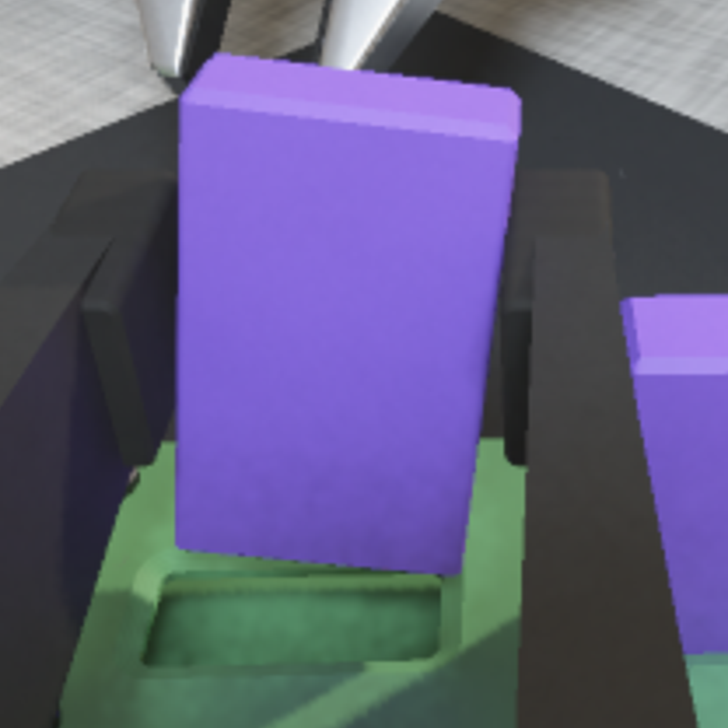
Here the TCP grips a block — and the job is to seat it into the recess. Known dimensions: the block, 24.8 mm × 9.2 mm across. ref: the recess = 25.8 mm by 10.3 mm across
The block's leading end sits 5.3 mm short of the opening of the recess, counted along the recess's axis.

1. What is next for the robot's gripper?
Tilt the block's rear end 7.8° to the left and 5.5° nearer to the camera, pivoting on its tip. Twist it 2.7° anticlockwise, as seen from its rear end. Shift the block 3 mm to the left and 3 mm nearer to the camera. Then slide it straight in.
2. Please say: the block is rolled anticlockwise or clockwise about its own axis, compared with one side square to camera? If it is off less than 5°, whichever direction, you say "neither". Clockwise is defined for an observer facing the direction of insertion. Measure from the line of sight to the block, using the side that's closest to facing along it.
Clockwise
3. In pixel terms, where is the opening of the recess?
(295, 606)
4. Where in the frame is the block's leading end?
(326, 534)
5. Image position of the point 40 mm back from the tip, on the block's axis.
(356, 124)
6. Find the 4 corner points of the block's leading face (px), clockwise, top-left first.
(206, 494), (456, 519), (451, 576), (185, 550)
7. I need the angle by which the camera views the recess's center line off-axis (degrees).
40.3°
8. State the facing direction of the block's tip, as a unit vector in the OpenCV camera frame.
[-0.13, 0.90, 0.40]
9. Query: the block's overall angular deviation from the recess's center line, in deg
9.5°
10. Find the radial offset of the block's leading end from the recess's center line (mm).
4 mm
